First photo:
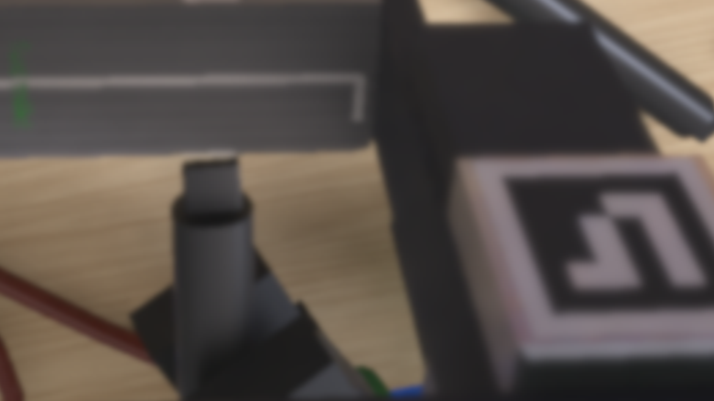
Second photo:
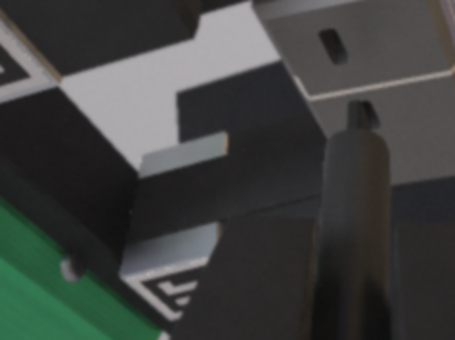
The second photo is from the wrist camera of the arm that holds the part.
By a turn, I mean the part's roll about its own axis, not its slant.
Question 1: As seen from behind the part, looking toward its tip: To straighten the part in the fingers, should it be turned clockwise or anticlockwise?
Clockwise
